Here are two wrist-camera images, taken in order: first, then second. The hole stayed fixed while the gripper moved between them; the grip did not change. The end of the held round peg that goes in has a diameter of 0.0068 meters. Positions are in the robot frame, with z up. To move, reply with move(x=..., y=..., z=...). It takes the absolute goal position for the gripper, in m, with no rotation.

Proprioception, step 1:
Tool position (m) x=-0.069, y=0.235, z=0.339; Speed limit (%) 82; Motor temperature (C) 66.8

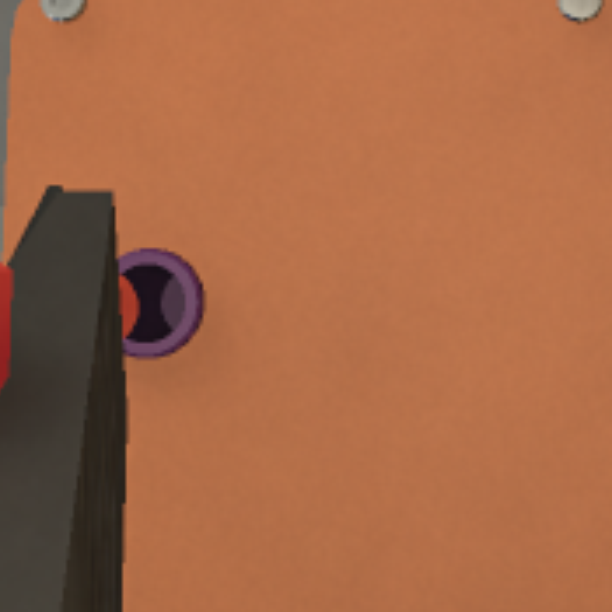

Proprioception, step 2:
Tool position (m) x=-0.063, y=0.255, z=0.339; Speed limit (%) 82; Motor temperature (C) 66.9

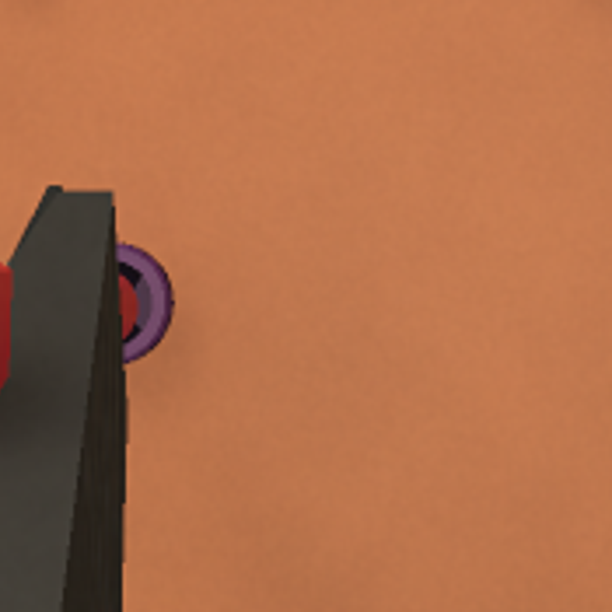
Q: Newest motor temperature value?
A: 66.9 C
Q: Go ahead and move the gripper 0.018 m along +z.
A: move(x=-0.063, y=0.255, z=0.357)
